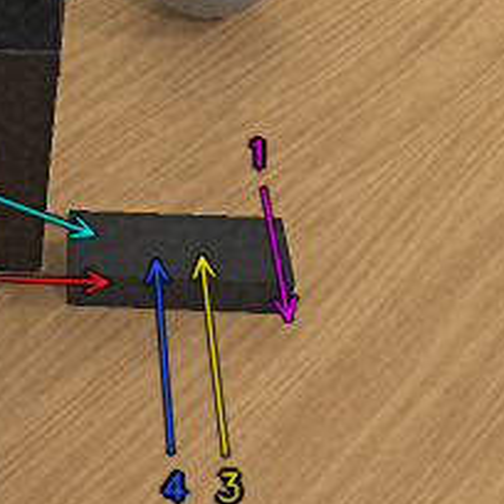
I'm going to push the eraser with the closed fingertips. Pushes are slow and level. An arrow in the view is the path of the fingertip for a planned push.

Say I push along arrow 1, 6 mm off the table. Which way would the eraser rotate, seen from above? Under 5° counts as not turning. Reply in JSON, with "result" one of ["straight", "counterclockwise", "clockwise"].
{"result": "clockwise"}

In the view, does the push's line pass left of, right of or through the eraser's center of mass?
Right of it

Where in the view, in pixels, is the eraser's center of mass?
[175, 261]

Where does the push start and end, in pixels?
From [263, 188] to [288, 318]
